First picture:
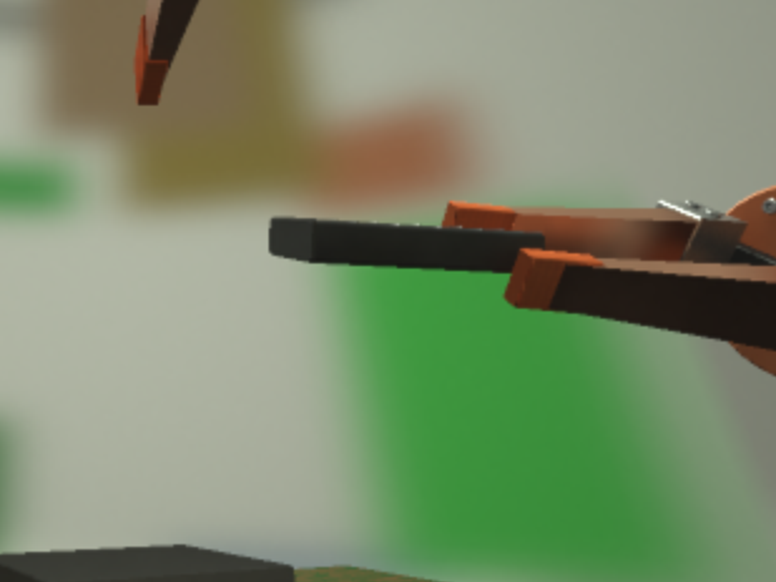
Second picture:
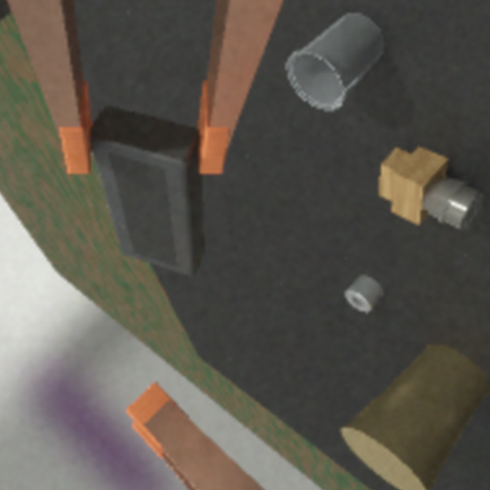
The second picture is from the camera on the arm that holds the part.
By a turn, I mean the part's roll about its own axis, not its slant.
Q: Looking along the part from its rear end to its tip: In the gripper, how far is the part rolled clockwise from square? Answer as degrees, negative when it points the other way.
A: 22
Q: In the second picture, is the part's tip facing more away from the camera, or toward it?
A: Away
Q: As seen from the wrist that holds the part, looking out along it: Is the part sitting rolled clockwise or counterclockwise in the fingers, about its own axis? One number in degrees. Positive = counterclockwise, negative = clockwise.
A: -22
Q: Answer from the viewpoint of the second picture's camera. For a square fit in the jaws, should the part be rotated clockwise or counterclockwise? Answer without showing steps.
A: Counterclockwise
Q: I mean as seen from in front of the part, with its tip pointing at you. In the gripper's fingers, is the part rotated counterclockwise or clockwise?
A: Counterclockwise
